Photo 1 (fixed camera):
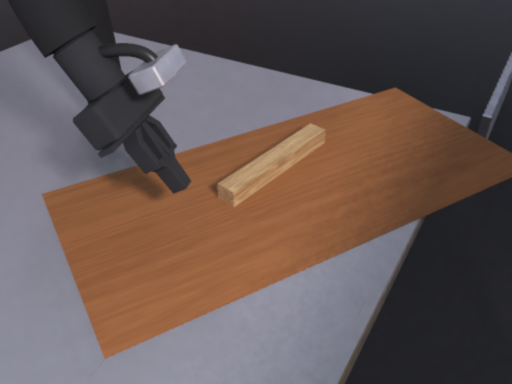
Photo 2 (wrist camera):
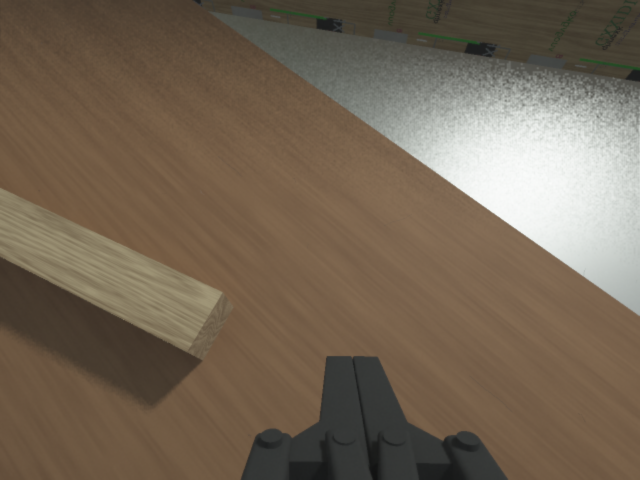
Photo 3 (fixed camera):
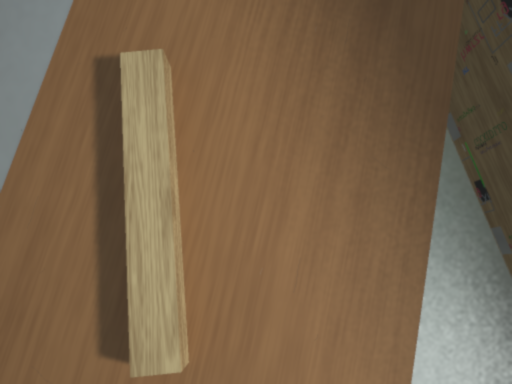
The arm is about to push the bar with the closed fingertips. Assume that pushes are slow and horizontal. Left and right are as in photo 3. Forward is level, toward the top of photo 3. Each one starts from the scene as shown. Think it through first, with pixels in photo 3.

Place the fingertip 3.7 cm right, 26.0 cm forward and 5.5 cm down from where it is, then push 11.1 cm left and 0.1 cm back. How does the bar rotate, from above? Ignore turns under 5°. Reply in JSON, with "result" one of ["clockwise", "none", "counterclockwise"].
Center of mass: (153, 201)
Path: (232, 92) to (81, 94)
Looking along the push, its line passes 8.2 cm right of the center of mass.
Pushing on the right turns it counterclockwise.
Answer: {"result": "counterclockwise"}

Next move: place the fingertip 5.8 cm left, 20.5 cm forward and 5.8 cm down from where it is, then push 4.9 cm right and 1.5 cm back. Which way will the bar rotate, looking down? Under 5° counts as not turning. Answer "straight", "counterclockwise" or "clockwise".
Center of mass: (153, 201)
Path: (98, 165) to (165, 185)
Looking along the push, its line passes 1.4 cm left of the center of mass.
Pushing on the left turns it clockwise.
Answer: clockwise
